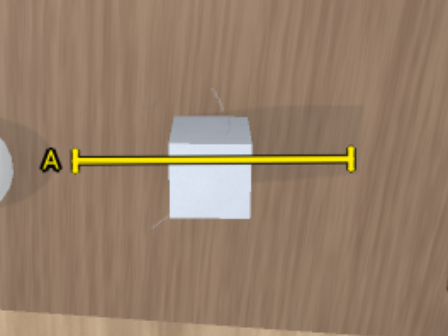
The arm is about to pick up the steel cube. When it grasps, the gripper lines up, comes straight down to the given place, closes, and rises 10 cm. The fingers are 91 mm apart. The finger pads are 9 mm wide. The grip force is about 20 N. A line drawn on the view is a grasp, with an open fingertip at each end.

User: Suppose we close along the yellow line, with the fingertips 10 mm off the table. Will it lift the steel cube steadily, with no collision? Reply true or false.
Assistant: true
